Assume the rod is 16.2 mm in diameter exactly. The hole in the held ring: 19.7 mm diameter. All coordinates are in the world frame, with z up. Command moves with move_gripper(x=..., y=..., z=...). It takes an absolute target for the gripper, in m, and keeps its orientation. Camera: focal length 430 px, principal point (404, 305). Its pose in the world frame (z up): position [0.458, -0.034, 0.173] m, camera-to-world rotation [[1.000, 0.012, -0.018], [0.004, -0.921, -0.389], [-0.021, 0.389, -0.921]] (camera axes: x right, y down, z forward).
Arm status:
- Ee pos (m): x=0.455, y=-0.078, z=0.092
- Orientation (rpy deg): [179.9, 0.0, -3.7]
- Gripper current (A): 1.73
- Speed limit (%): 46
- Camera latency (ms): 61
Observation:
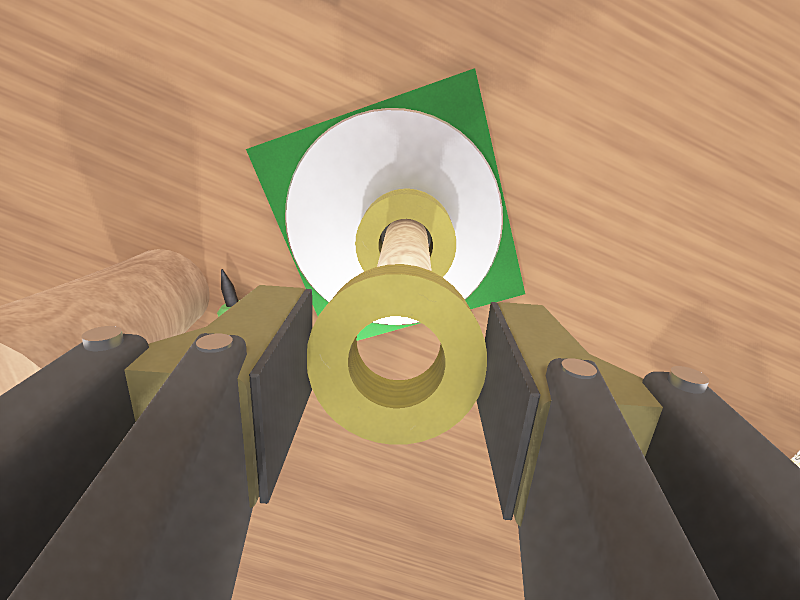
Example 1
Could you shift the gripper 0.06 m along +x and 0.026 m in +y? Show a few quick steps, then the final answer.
Now at x=0.455, y=-0.078, z=0.092
Move by x=0.060, y=0.026, z=0.000
x: 0.455 + 0.060 = 0.515
y: -0.078 + 0.026 = -0.052
z: 0.092 + 0.000 = 0.092
Final answer: move_gripper(x=0.515, y=-0.052, z=0.092)
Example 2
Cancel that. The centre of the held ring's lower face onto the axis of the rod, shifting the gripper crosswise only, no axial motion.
move_gripper(x=0.456, y=-0.072, z=0.092)
